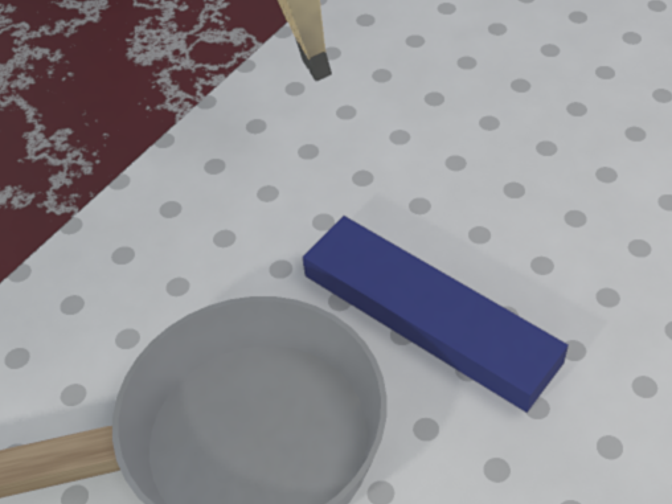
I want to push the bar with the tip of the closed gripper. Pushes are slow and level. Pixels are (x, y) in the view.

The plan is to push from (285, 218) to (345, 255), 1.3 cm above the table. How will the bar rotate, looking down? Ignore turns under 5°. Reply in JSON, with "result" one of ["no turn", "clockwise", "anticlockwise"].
{"result": "no turn"}
